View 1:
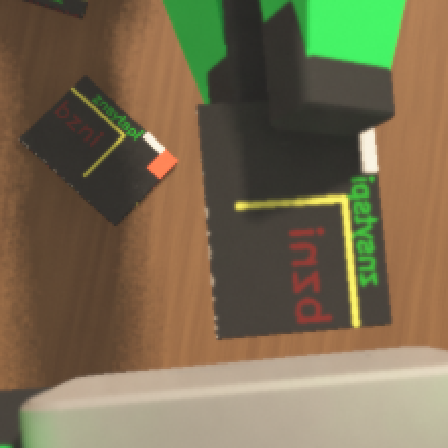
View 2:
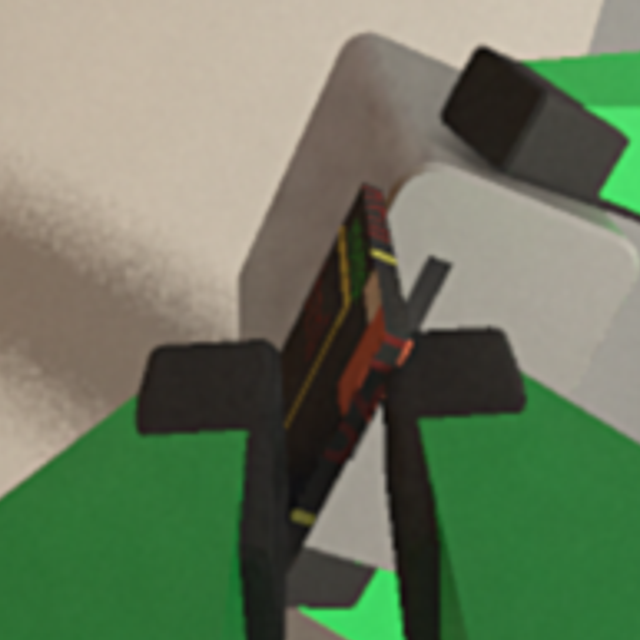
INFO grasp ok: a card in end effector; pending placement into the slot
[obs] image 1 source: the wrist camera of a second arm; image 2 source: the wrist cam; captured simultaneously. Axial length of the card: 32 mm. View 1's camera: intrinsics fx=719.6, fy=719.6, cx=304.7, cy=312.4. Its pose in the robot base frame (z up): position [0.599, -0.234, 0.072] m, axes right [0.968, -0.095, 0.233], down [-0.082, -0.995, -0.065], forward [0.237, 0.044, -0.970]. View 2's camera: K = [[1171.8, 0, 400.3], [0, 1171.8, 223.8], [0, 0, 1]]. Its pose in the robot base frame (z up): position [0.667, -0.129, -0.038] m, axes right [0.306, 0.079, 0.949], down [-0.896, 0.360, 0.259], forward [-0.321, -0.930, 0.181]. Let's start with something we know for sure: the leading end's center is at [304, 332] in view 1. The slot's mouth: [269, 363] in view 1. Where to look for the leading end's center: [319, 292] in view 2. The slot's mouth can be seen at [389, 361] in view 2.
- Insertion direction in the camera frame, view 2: [-0.14, -0.38, 0.92]
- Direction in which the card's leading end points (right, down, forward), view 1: [0.09, 0.99, -0.05]
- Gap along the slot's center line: 3.0 mm
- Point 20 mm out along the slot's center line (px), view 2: [418, 471]

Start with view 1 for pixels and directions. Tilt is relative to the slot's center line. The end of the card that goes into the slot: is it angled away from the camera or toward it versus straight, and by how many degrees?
Toward the camera, 4°
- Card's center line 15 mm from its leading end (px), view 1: [294, 223]
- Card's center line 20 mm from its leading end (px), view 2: [323, 393]

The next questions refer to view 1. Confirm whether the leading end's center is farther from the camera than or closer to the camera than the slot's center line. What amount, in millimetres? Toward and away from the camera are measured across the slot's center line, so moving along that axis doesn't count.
11.1 mm farther
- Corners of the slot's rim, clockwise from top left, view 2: [428, 254], [454, 263], [352, 461], [328, 453]
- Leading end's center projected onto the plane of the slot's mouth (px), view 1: [306, 353]
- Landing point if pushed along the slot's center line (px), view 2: [317, 279]
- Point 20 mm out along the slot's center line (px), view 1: [255, 198]

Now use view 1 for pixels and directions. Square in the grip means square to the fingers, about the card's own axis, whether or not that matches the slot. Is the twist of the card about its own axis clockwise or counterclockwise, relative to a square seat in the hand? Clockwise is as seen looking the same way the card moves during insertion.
Clockwise

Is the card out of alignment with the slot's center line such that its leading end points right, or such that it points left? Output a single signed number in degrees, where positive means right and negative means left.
0
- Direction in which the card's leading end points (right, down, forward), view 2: [-0.08, -0.35, 0.93]

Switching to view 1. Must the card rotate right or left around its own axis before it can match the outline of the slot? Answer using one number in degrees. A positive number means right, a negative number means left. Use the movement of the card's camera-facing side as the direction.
1

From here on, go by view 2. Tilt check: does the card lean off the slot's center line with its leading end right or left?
Right

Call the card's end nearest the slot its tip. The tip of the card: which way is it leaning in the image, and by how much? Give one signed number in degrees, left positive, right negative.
-3°
